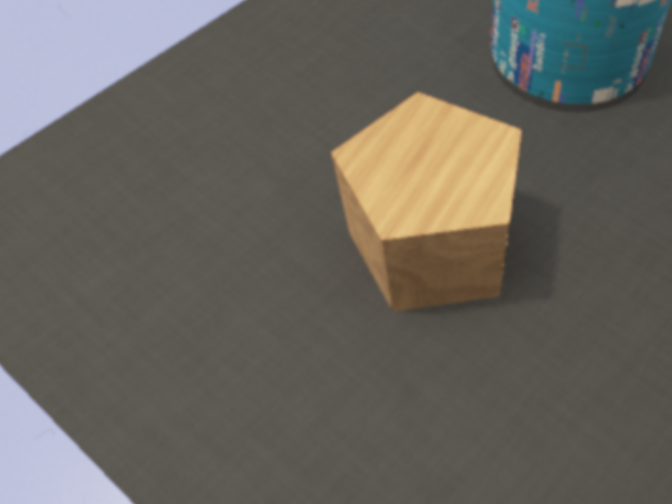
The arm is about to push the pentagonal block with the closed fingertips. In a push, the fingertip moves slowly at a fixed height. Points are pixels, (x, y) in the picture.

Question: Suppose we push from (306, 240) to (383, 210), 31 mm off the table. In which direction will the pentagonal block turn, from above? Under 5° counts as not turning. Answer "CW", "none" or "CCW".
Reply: none
